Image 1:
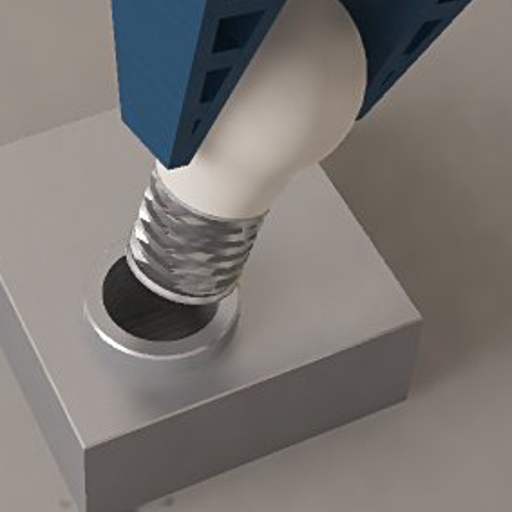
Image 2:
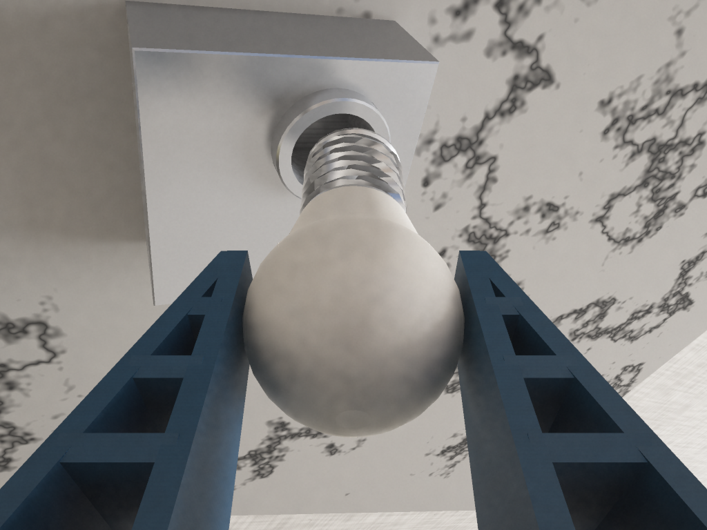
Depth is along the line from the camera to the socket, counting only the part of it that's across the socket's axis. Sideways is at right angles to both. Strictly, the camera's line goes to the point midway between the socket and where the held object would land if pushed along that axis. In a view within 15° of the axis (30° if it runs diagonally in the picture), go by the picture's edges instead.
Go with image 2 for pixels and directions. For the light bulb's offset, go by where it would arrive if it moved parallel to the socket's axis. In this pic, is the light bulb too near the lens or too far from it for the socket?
Too near
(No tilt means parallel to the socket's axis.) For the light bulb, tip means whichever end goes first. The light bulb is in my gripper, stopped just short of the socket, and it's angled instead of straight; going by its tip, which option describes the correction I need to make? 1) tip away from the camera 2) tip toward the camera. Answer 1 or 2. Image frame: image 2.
2
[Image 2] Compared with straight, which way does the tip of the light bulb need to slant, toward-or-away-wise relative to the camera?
Toward the camera
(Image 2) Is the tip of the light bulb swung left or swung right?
It's swung right.
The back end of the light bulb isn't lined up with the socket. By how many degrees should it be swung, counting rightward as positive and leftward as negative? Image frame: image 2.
+17°
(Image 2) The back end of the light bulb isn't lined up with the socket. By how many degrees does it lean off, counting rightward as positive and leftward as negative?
-17°
